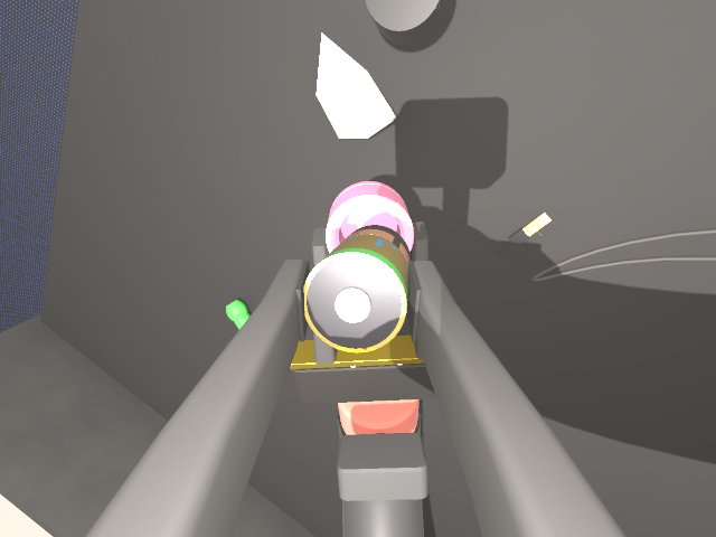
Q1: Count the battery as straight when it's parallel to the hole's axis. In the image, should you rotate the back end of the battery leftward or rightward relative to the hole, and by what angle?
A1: Rightward, 8°

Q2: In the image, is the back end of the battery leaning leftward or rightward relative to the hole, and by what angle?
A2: Leftward, 8°

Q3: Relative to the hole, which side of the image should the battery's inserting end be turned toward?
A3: Left

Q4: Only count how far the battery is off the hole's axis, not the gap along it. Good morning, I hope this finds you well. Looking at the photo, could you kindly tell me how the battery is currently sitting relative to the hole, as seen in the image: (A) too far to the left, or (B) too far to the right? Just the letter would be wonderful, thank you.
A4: B

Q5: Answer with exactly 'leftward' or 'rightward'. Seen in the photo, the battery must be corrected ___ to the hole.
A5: leftward

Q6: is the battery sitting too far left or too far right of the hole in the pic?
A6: too far right

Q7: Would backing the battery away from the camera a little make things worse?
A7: No

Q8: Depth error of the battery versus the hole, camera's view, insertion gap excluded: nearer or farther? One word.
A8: nearer

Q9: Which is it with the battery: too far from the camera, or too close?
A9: Too close to the camera, 1.4 mm.

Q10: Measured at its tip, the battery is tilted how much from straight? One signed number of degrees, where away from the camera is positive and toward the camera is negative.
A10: +13°
